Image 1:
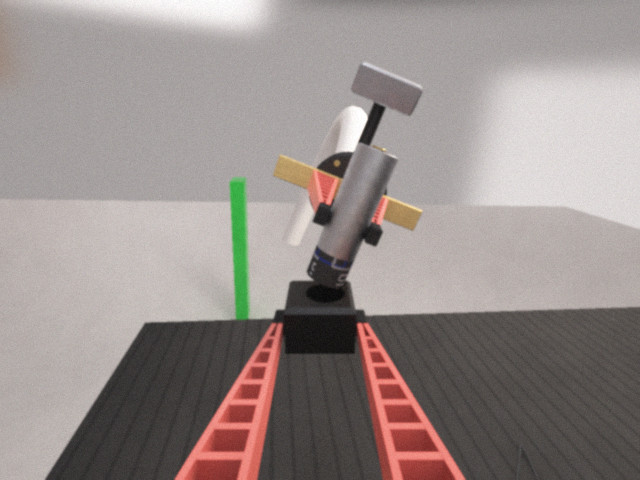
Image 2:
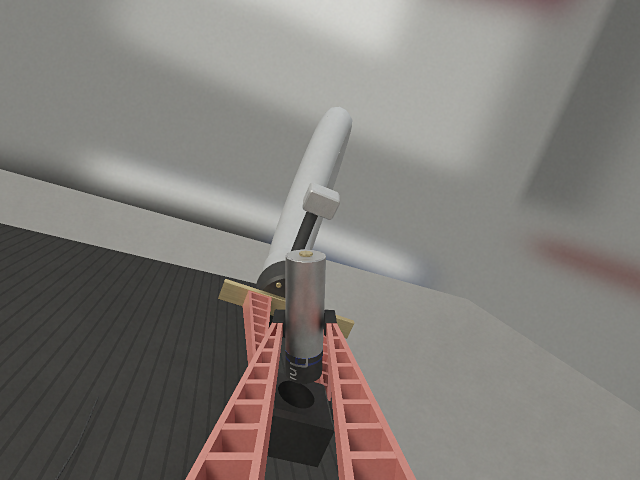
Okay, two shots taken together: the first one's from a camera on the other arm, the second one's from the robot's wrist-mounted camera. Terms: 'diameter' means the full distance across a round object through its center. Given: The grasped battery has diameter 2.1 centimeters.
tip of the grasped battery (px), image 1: (324, 278)
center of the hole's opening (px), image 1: (325, 292)
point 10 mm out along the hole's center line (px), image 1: (325, 276)
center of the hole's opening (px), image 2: (296, 393)
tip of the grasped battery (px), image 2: (303, 372)
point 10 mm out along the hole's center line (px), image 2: (302, 378)
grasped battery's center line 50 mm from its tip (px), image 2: (305, 290)
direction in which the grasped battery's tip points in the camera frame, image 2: [-0.03, 0.96, 0.26]
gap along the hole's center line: 11.3 mm
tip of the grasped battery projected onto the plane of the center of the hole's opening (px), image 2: (296, 388)
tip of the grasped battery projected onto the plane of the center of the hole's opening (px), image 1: (324, 296)
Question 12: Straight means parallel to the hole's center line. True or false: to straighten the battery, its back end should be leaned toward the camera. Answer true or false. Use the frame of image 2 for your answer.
false
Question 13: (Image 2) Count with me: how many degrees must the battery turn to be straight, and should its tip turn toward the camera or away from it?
9 degrees, toward the camera.
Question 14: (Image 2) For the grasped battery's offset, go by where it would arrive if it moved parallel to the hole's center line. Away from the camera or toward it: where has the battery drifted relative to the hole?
Away from it
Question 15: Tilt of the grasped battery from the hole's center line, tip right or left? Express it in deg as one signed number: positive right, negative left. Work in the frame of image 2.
19
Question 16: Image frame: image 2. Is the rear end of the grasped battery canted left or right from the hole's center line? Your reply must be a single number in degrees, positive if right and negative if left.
-19
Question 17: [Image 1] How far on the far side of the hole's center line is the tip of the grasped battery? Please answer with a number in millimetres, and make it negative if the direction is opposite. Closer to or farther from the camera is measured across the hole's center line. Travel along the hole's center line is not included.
-4.7
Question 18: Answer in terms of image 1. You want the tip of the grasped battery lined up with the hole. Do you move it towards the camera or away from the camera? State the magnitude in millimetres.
away, 4.7 mm
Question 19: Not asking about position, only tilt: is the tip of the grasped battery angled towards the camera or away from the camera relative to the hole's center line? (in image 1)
towards
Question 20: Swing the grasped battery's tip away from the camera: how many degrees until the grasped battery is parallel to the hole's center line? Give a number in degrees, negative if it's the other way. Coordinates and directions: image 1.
3
